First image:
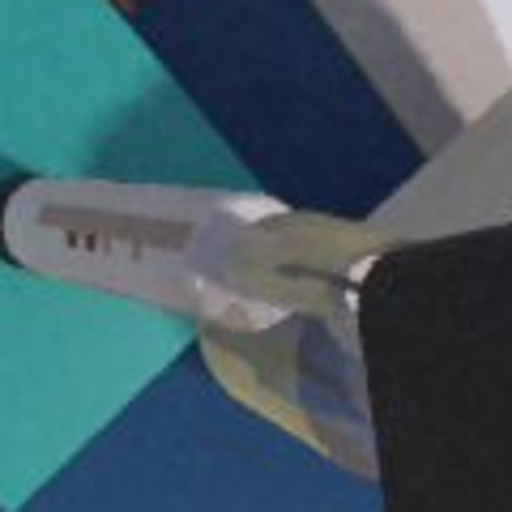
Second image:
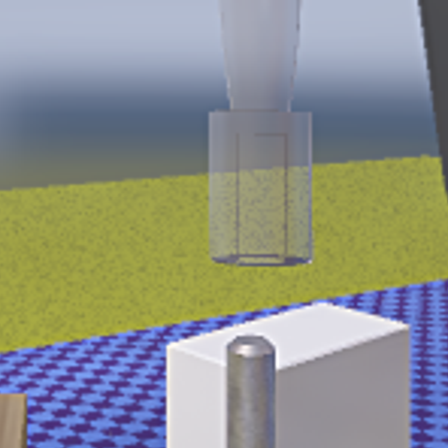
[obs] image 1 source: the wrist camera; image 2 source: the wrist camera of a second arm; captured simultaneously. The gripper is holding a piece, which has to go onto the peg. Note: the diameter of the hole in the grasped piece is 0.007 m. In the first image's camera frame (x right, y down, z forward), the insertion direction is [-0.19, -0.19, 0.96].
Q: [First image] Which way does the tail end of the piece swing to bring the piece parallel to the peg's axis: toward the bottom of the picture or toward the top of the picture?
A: up
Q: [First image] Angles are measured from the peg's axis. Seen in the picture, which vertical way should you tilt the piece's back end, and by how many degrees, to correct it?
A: Up, 3°
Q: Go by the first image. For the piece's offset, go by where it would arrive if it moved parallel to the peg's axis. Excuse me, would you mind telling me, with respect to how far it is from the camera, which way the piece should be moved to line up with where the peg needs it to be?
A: Farther from the camera
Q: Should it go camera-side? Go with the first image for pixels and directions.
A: No.
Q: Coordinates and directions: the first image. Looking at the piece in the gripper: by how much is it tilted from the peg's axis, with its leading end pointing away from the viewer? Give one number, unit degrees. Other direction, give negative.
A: +5
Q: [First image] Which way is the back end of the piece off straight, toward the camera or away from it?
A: Toward the camera, by 5°.
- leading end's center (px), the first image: x=293, y=313
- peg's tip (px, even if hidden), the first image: x=371, y=286
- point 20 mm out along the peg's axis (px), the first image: x=510, y=315
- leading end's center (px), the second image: x=261, y=260
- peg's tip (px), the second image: x=250, y=340
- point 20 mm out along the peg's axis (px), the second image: x=251, y=185
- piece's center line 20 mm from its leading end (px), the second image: x=260, y=115
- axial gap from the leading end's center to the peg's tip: 8.0 mm
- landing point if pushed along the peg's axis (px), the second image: x=260, y=318
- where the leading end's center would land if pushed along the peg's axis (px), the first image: x=248, y=301
